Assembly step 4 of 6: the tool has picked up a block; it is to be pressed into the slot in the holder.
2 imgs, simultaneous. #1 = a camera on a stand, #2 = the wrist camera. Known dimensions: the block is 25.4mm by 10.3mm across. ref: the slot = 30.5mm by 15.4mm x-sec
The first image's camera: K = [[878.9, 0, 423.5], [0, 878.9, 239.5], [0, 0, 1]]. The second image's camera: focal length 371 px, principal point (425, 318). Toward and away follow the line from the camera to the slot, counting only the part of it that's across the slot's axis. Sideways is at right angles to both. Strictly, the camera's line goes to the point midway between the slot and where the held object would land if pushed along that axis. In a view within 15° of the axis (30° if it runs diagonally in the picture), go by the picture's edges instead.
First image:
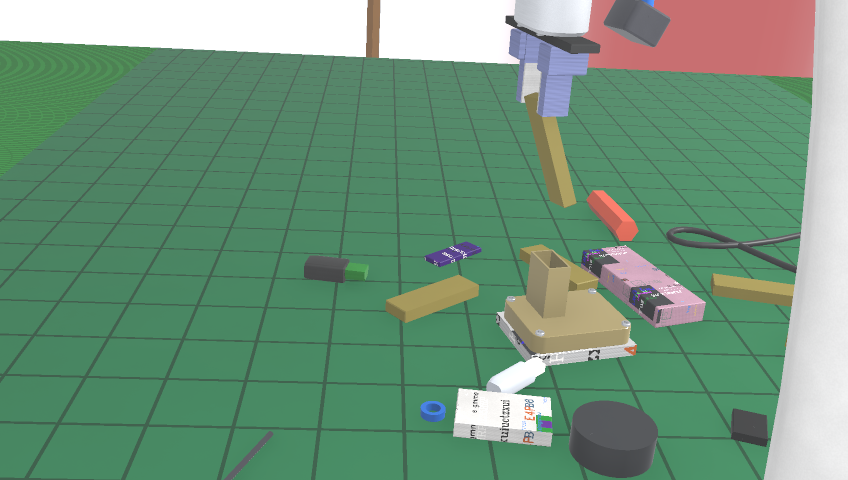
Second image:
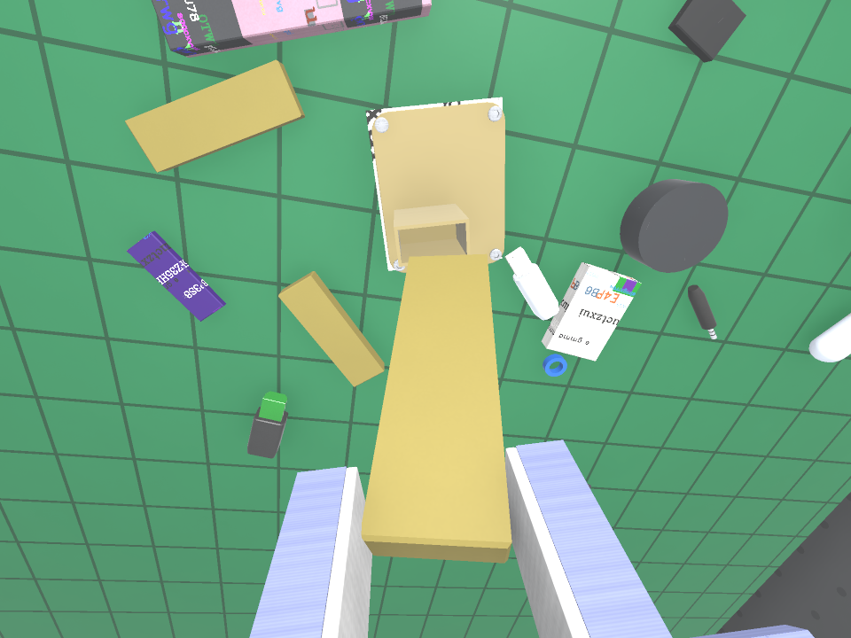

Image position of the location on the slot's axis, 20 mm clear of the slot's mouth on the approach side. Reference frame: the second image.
(437, 256)
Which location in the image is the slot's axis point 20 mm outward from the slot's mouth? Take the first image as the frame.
(553, 235)
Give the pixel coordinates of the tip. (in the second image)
(448, 266)
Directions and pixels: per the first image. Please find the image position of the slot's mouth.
(550, 259)
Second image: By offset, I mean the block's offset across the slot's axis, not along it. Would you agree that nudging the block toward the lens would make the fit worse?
Yes
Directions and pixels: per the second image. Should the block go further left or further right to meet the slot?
left
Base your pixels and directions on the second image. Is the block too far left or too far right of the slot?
right
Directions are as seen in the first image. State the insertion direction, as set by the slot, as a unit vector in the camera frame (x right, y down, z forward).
[-0.05, 0.92, 0.39]
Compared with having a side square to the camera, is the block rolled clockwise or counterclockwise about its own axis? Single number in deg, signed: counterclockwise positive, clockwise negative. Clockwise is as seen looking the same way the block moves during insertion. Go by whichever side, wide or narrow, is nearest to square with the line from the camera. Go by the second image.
+5
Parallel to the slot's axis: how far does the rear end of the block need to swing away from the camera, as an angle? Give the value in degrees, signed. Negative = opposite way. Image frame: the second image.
-14
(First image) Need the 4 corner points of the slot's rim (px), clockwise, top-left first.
(533, 251), (551, 250), (568, 266), (549, 268)
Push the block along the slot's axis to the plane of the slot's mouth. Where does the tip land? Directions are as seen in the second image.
(435, 234)
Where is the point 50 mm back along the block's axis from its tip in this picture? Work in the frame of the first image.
(547, 139)
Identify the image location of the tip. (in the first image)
(563, 202)
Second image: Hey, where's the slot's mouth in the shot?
(433, 243)
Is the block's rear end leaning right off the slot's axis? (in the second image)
No
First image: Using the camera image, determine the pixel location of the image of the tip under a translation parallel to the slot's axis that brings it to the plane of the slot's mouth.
(556, 259)
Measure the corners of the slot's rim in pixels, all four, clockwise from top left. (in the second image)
(397, 230), (465, 222), (467, 256), (401, 263)
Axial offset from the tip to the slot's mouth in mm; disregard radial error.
46.6 mm
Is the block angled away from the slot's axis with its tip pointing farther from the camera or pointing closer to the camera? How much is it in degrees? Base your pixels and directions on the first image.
Closer, 1°
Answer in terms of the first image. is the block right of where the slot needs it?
yes
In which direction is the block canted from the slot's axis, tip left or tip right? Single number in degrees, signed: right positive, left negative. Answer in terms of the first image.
+20
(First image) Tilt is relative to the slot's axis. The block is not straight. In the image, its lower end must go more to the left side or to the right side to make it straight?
left
